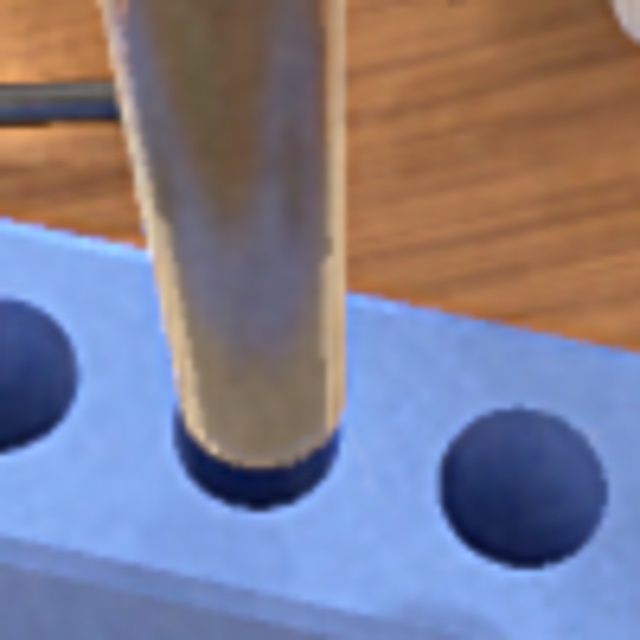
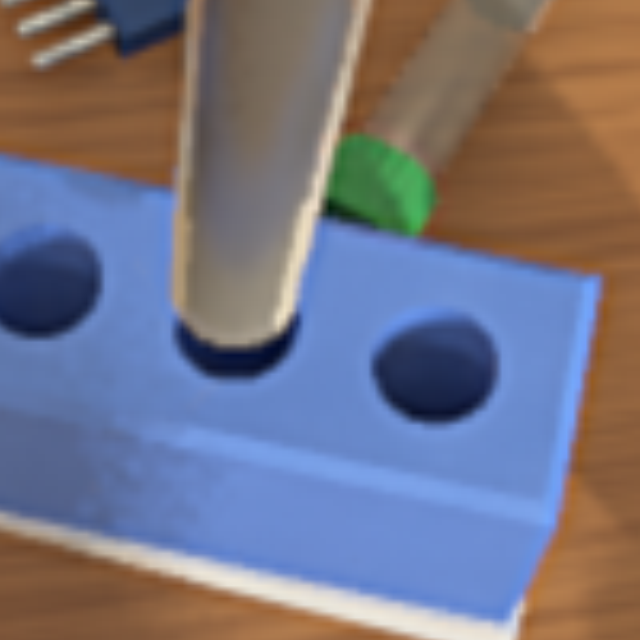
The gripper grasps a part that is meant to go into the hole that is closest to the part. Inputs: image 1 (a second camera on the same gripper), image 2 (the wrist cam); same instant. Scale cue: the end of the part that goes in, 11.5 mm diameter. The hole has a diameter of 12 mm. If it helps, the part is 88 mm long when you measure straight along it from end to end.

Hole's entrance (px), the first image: (256, 430)
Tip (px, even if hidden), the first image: (262, 392)
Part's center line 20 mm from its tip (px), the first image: (249, 269)
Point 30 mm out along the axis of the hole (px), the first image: (284, 260)
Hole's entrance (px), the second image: (235, 322)
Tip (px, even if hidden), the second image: (232, 290)
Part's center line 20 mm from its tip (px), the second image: (247, 194)
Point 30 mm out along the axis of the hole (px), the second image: (223, 173)
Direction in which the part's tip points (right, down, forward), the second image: [-0.10, 0.36, 0.93]
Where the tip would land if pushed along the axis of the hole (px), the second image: (235, 322)
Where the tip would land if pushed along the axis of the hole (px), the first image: (256, 430)
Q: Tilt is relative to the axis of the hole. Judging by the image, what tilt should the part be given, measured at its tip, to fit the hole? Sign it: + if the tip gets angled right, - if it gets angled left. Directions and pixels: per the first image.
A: -5°
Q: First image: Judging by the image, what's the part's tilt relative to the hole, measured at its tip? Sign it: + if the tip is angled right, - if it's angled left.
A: 5°
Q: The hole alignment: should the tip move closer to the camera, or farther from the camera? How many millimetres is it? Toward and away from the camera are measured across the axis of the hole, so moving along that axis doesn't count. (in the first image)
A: 0.0 mm
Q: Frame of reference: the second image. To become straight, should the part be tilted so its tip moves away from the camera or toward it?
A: It should be tilted so its tip moves toward the camera.
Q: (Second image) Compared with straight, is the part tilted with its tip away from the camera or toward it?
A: It's tilted with its tip away from the camera.
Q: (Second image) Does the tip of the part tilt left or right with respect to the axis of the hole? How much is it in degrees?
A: 5° left
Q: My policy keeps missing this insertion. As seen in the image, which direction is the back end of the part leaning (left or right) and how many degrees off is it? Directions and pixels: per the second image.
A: Right, 5 degrees
